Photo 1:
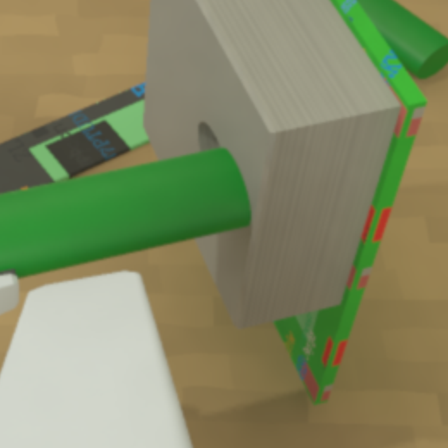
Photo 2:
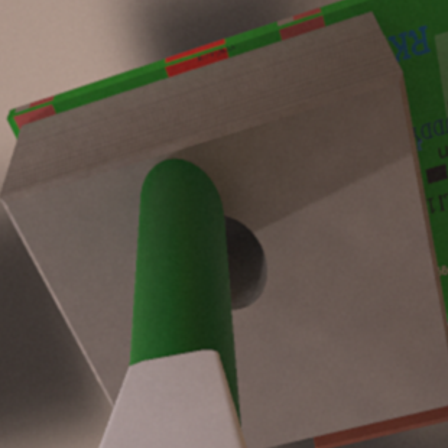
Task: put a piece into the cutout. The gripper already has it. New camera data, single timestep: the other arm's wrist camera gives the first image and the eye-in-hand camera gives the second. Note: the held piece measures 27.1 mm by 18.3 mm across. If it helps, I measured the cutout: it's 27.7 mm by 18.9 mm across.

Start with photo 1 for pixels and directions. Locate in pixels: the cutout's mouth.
(213, 158)
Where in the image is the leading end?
(234, 186)
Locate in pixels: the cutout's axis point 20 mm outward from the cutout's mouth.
(151, 171)
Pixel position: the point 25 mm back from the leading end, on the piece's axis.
(154, 204)
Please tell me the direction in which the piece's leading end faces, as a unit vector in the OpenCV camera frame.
[0.96, -0.21, 0.19]
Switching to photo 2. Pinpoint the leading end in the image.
(182, 212)
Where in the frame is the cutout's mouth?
(225, 264)
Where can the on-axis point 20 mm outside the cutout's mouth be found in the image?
(230, 316)
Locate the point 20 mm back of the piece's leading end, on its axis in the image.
(182, 262)
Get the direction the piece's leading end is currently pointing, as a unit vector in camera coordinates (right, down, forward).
[-0.01, -0.63, 0.77]
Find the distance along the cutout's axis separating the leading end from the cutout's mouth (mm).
0.1
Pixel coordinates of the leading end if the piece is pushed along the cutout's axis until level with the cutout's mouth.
(182, 211)
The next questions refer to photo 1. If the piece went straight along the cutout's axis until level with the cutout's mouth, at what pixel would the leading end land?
(234, 186)
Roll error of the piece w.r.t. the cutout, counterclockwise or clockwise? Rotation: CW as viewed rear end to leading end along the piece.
Clockwise
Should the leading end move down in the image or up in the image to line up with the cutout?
Up
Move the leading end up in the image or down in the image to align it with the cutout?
Up
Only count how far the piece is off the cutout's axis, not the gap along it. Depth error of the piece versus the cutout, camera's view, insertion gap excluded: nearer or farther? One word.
nearer
